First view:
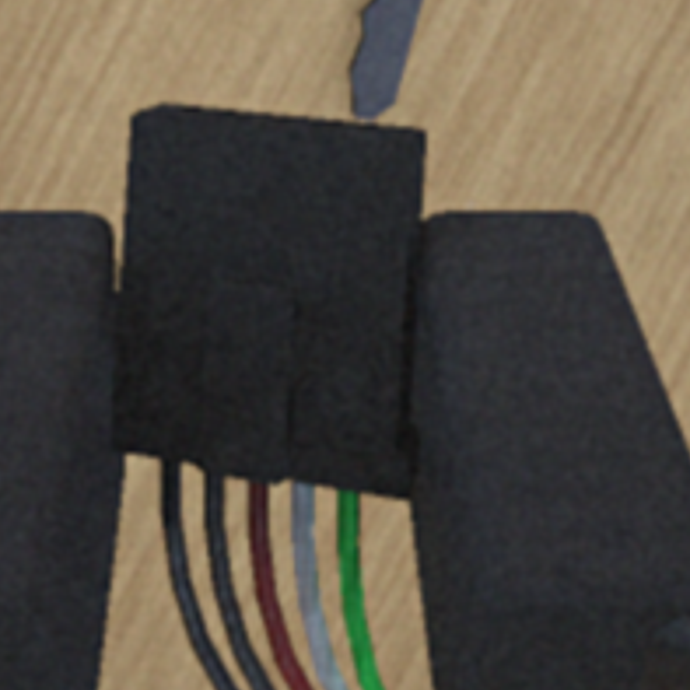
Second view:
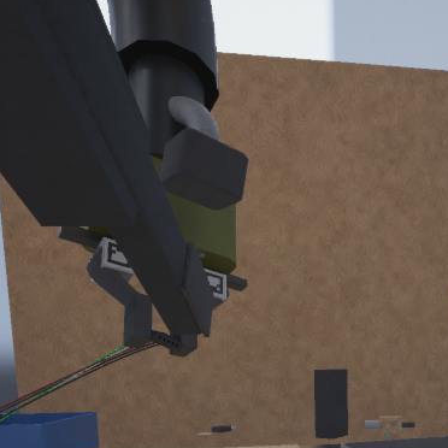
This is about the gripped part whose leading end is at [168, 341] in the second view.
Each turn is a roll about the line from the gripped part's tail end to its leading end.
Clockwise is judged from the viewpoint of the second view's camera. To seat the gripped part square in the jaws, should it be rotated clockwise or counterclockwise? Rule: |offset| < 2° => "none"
Counterclockwise
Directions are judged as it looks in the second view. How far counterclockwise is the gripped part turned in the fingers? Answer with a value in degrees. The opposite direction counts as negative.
-15
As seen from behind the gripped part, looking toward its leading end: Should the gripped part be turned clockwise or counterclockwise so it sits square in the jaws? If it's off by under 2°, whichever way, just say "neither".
Clockwise
